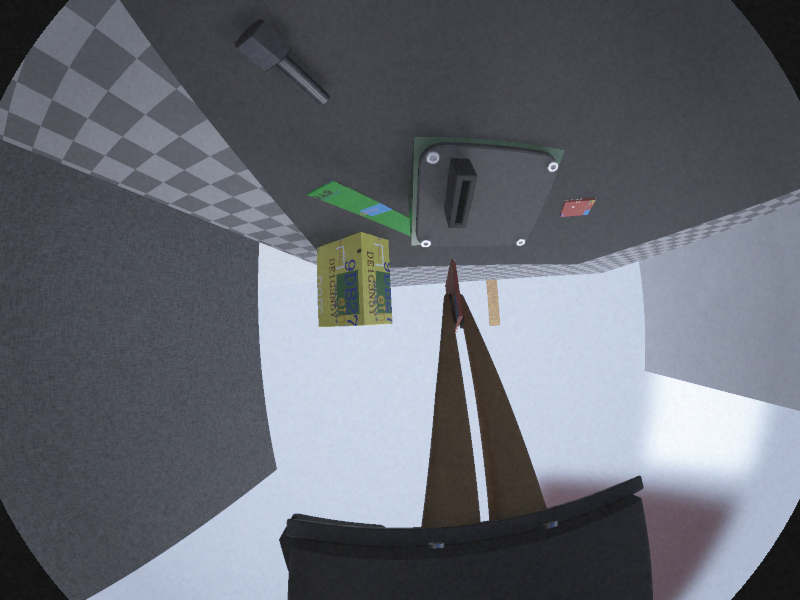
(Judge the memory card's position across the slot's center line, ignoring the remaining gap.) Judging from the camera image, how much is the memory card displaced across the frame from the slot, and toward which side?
13.8 mm toward the left

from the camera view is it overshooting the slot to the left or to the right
to the left

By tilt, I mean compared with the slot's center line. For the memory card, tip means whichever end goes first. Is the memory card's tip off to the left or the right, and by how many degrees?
The right, 3°

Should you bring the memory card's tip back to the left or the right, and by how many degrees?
The left, 3°

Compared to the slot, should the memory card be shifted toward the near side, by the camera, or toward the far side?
Toward the near side, 38.6 mm.

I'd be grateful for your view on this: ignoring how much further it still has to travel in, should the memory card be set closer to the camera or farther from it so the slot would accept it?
closer

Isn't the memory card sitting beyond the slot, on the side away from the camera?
Yes
